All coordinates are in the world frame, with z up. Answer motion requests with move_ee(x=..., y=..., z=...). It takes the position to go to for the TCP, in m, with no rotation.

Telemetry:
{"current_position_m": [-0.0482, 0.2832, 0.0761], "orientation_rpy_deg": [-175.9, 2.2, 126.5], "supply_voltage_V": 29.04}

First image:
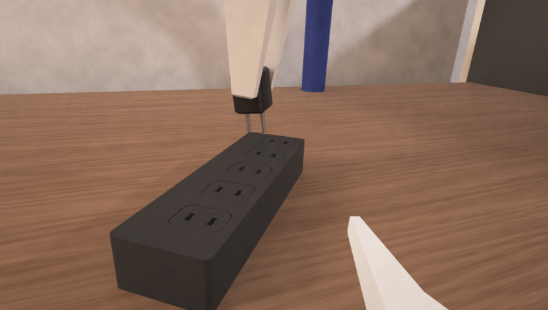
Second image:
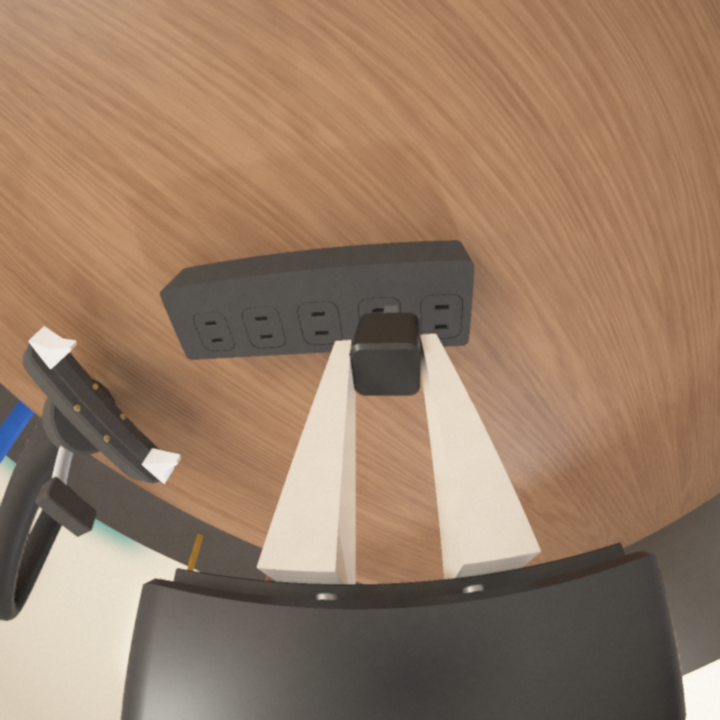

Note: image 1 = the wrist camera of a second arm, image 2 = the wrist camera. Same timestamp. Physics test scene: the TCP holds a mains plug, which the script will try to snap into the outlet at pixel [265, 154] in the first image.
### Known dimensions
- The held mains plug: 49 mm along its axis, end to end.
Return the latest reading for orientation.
[-175.9, 2.2, 126.5]
